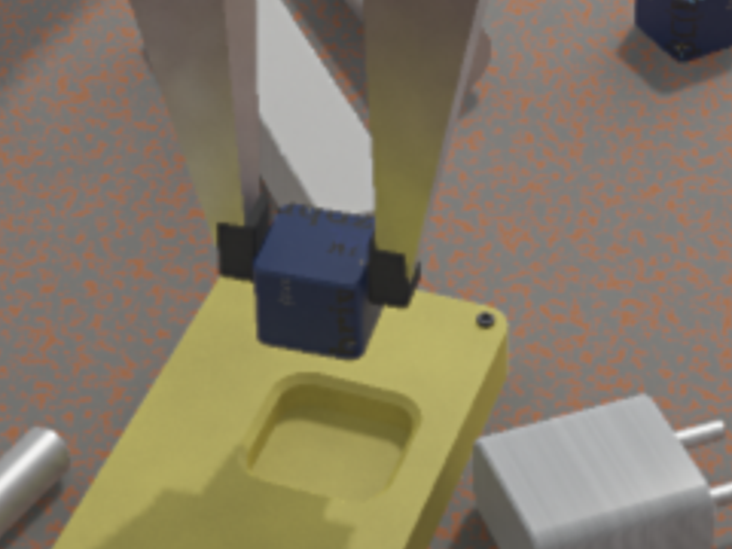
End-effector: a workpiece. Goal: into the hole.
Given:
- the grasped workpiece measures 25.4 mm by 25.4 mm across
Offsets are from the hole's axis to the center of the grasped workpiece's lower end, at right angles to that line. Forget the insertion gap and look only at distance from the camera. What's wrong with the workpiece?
Too far from the camera.
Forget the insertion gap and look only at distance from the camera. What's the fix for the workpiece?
Move it toward the camera.
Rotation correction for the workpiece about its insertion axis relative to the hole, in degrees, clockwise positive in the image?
+4.4
